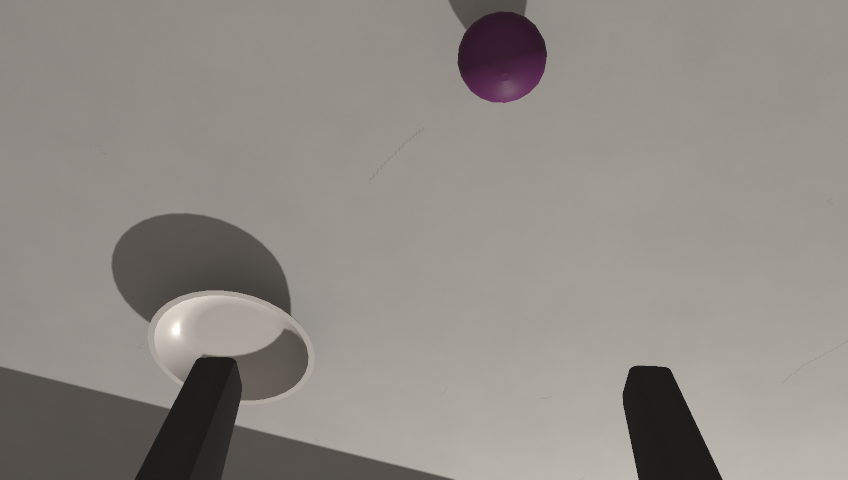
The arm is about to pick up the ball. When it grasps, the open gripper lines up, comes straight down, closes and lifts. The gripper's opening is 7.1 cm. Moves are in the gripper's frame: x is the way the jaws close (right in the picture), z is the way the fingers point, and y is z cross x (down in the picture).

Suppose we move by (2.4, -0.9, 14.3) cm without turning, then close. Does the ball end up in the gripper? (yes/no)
yes
